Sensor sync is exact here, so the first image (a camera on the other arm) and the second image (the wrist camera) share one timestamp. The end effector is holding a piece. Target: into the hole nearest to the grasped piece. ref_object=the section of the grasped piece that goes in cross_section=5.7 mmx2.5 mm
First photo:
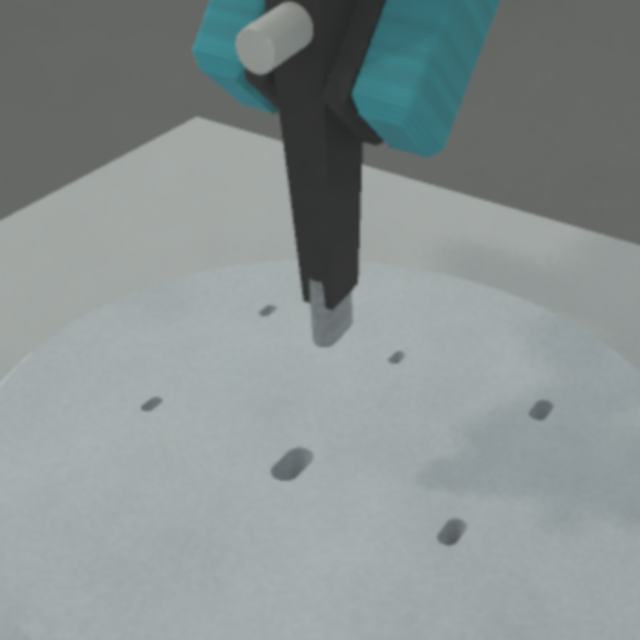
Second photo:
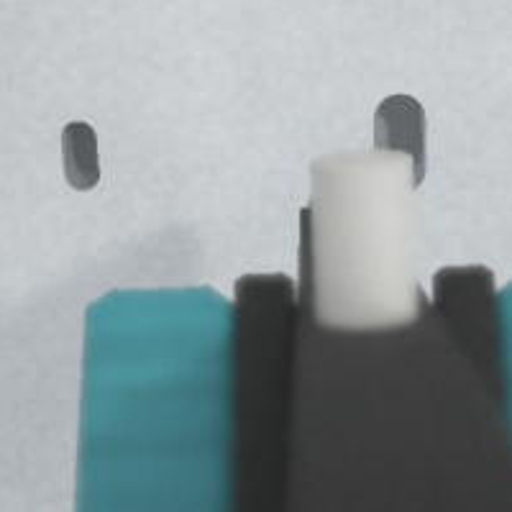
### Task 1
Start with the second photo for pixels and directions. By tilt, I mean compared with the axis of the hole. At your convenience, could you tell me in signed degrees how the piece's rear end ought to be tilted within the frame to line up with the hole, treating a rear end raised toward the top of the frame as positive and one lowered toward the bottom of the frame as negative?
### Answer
-5°
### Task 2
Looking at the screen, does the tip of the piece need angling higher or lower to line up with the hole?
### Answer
Higher
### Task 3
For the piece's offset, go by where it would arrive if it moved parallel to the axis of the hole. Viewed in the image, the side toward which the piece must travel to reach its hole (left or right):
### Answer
Right
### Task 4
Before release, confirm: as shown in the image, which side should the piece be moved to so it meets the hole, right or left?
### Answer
Right
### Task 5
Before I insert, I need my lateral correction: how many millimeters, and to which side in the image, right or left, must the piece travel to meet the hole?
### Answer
4 mm, right
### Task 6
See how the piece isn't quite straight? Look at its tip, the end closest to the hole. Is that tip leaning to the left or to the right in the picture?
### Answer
Left
